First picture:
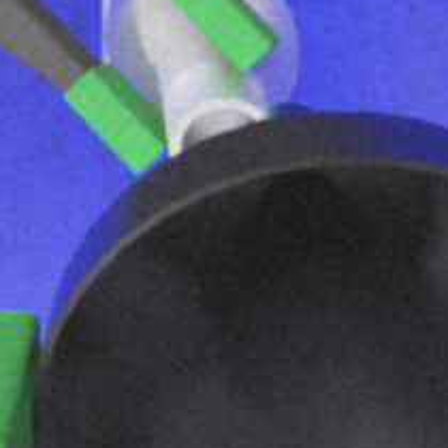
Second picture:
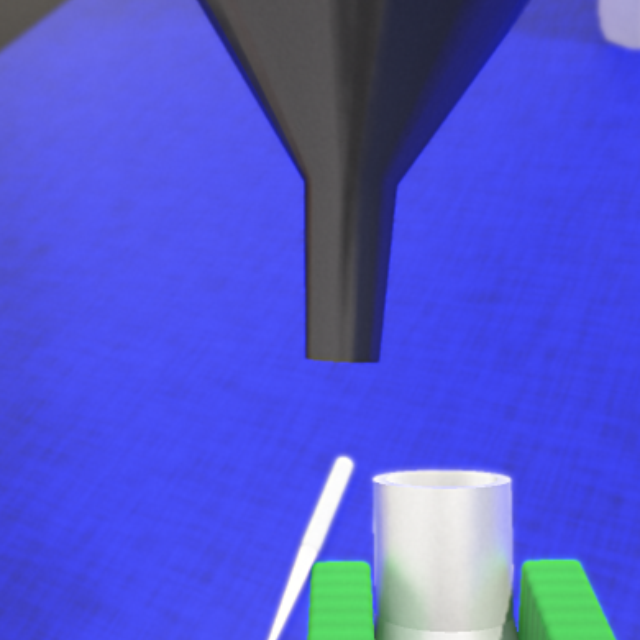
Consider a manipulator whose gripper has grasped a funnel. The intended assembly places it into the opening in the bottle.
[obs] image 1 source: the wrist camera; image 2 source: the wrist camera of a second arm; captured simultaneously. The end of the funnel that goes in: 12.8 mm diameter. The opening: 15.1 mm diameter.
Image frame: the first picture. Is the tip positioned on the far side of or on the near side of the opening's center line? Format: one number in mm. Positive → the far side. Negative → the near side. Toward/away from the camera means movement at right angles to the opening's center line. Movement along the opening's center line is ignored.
-7.4
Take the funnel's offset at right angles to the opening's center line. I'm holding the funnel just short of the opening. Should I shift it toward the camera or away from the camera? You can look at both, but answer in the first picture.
I should shift it away from the camera.
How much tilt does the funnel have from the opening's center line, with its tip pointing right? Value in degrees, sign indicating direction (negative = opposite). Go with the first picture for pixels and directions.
5
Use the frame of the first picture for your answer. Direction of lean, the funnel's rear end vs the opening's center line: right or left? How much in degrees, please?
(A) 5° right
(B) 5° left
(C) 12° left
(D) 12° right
B
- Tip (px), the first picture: [288, 131]
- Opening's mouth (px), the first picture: [223, 148]
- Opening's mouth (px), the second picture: [441, 478]
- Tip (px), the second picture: [342, 360]
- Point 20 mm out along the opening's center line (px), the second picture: [438, 331]
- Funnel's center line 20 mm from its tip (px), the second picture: [349, 212]
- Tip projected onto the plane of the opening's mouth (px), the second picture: [343, 480]
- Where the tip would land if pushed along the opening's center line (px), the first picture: [273, 92]
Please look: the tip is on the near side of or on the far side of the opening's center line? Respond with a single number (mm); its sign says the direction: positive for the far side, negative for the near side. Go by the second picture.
-1.8
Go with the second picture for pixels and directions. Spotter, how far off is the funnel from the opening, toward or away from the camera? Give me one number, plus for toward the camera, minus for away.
+1.8 mm
